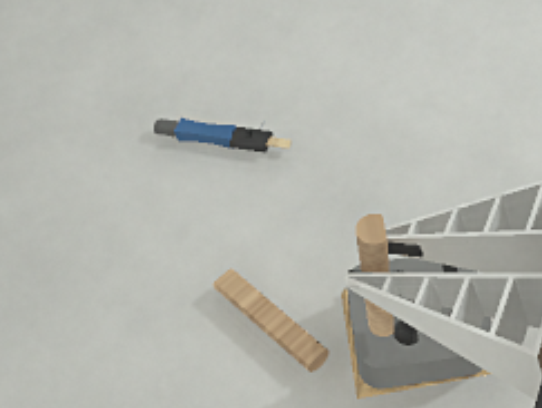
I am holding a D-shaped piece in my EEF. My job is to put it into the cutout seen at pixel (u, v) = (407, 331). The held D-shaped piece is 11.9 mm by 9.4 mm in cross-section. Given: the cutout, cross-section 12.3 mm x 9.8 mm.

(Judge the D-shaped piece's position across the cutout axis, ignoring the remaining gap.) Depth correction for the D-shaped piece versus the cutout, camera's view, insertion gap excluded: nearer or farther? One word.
farther
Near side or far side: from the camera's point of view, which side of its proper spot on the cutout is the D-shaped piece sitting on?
Near side
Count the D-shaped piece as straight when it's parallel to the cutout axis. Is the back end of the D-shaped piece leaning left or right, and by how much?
Left, 3°
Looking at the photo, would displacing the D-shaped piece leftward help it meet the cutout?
No
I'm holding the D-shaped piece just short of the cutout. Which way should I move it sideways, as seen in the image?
Right.
